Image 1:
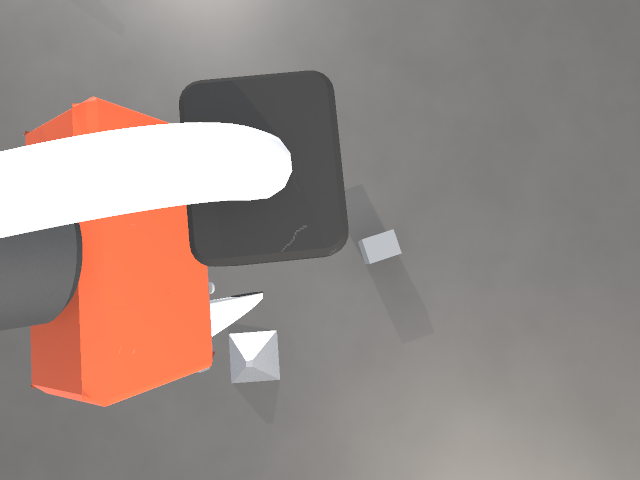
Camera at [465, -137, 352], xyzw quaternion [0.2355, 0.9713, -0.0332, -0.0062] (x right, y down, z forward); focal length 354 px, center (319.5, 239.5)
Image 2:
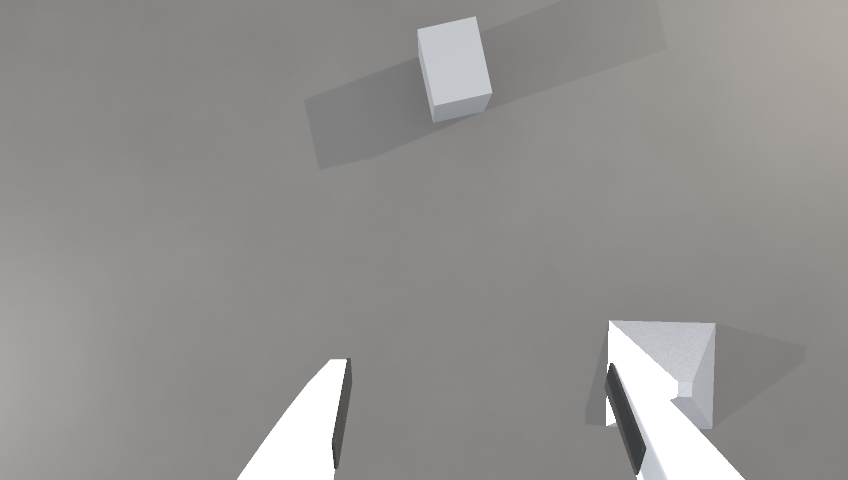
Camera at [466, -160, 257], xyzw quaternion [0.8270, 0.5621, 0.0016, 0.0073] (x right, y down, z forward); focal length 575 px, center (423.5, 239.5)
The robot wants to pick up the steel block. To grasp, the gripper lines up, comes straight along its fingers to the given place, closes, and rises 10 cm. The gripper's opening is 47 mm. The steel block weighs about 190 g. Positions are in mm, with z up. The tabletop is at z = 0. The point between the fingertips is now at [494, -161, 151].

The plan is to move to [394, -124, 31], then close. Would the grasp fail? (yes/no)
no
